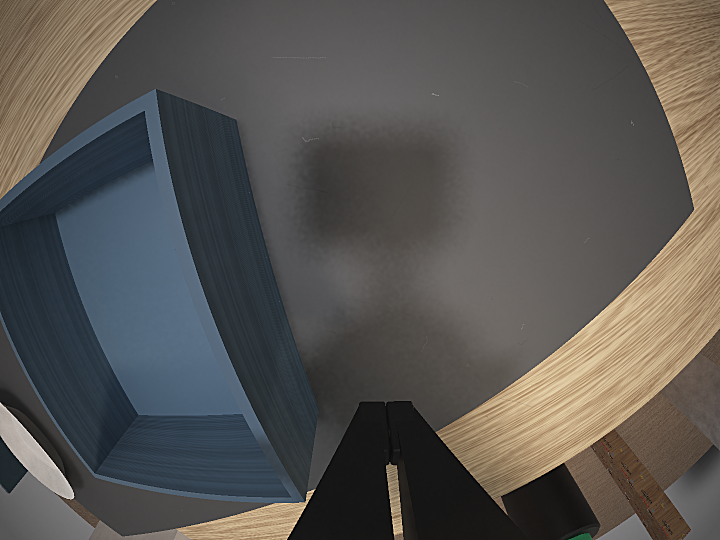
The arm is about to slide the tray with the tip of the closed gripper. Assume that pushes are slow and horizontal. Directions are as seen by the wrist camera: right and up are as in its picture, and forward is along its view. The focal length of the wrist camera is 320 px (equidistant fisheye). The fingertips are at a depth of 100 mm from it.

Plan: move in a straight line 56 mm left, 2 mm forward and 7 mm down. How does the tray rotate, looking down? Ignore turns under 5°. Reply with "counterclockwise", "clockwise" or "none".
clockwise

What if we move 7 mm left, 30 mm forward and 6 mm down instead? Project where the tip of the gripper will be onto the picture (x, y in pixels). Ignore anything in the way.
(363, 393)

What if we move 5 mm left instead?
(371, 409)

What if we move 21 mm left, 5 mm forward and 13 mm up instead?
(323, 367)

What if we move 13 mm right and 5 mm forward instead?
(419, 401)

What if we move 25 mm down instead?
(383, 468)
